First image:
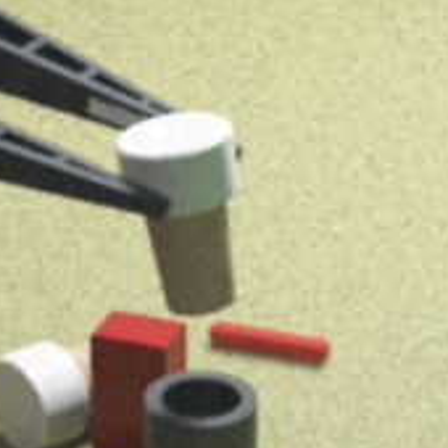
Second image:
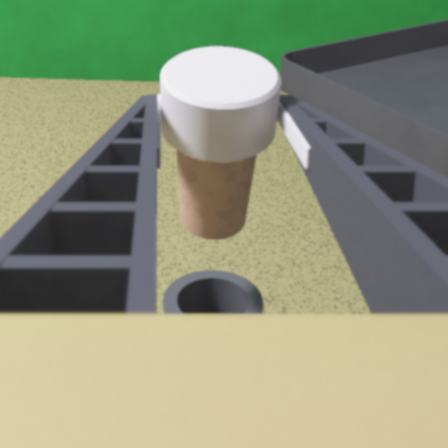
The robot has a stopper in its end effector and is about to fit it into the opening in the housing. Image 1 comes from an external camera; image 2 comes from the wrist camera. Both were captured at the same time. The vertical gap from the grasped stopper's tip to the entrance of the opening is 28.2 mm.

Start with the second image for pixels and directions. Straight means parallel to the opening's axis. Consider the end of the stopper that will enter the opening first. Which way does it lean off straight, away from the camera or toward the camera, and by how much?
Away from the camera, 10°
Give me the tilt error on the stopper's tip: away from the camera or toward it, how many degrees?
Away from the camera, 10°
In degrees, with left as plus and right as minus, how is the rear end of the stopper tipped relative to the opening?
-2°
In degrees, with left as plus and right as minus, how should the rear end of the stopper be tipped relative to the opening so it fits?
+2°
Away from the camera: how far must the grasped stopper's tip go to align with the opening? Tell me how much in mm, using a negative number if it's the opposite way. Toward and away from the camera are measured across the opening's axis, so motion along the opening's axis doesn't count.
0.0
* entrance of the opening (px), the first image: [201, 397]
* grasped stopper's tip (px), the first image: [201, 301]
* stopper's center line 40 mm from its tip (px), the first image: [176, 156]
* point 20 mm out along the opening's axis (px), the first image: [201, 329]
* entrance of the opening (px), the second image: [212, 300]
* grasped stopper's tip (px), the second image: [212, 217]
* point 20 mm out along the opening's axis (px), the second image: [212, 242]
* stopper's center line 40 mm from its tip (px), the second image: [219, 94]
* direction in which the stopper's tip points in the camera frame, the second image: [0.00, 0.84, 0.54]
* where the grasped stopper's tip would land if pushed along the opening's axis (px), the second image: [212, 300]
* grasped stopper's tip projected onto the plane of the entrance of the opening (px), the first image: [201, 397]
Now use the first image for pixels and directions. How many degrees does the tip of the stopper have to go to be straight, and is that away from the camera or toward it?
4°, away from the camera
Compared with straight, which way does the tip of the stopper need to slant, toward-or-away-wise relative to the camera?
Away from the camera
